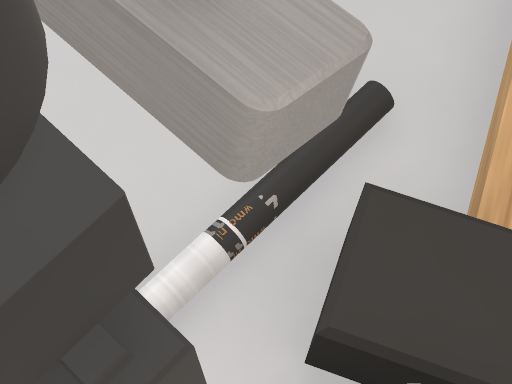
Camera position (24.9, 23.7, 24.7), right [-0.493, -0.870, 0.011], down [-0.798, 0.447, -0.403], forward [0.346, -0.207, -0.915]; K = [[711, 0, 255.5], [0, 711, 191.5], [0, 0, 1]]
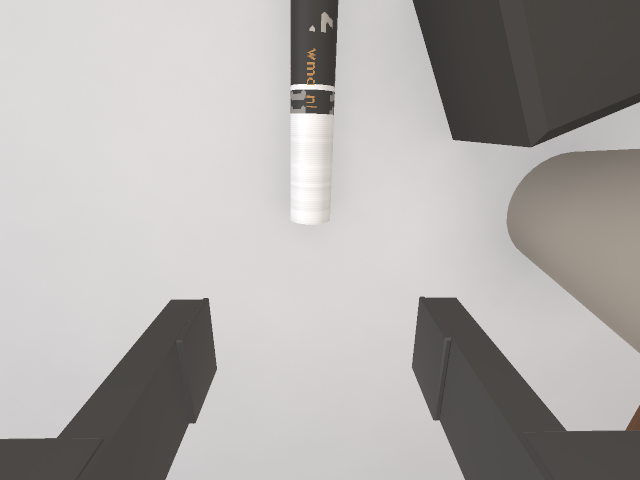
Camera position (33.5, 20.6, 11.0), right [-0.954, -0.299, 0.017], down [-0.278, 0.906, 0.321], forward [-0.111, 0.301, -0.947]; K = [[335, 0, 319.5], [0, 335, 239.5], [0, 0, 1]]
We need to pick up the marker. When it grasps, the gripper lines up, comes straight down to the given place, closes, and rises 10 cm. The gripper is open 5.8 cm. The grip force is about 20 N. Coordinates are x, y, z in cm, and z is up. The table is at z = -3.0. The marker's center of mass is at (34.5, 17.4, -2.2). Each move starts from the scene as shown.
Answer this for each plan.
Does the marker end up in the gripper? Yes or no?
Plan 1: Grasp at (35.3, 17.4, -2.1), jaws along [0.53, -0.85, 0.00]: No
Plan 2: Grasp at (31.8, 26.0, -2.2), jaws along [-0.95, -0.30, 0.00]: No
